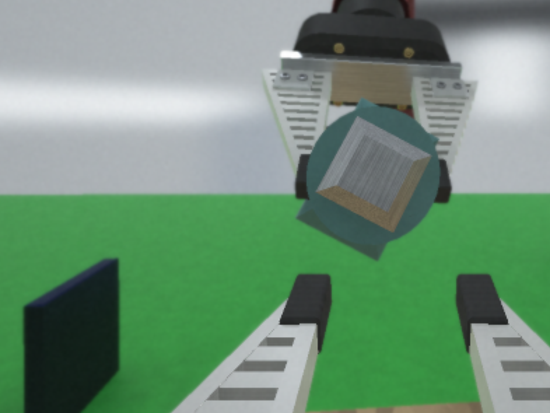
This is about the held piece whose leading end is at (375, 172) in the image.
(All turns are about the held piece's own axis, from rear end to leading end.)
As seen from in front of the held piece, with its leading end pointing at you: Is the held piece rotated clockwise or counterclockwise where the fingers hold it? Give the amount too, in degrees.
Clockwise, 26°
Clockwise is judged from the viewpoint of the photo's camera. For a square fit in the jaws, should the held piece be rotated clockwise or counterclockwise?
Counterclockwise
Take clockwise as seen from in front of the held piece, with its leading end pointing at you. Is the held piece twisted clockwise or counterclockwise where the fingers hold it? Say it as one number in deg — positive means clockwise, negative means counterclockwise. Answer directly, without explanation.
26
